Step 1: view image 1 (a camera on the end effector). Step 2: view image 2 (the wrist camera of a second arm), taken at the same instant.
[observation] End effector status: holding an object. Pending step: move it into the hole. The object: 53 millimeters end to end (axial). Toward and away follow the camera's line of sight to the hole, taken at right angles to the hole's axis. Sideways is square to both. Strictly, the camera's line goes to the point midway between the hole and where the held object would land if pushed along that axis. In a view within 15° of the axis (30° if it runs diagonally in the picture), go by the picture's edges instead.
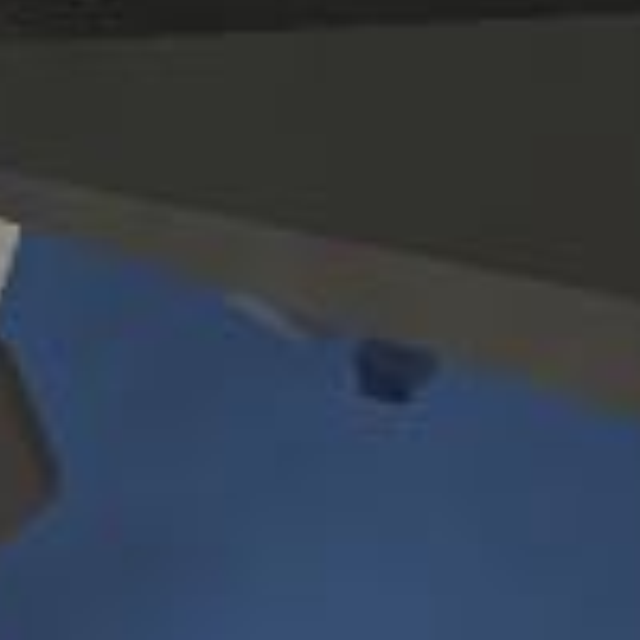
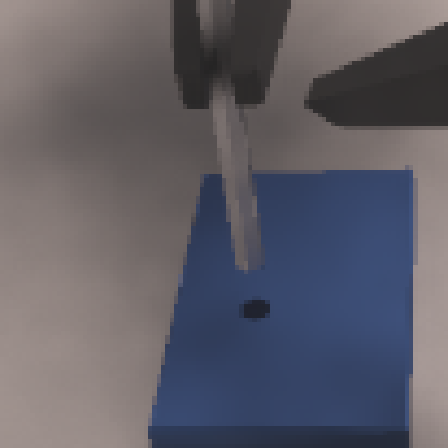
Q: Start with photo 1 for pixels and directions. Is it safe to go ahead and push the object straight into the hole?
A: Yes. It's lined up and straight, so push it straight in.
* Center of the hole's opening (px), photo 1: (396, 359)
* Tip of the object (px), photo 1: (319, 306)
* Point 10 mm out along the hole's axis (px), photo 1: (301, 292)
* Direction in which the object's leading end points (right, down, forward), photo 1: [0.51, 0.43, 0.75]
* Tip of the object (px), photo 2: (250, 263)
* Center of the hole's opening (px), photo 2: (255, 309)
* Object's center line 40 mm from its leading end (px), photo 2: (215, 14)
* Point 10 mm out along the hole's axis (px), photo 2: (247, 255)
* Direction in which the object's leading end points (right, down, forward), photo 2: [0.10, 0.81, 0.58]
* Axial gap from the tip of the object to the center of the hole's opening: 8 mm
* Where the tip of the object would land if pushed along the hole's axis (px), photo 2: (256, 308)
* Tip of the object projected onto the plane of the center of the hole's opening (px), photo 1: (398, 362)
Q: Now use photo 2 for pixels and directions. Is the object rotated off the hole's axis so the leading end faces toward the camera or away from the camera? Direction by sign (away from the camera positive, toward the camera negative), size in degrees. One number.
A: 0
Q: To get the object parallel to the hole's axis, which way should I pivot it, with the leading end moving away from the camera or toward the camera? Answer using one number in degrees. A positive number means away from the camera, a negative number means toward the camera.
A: 0
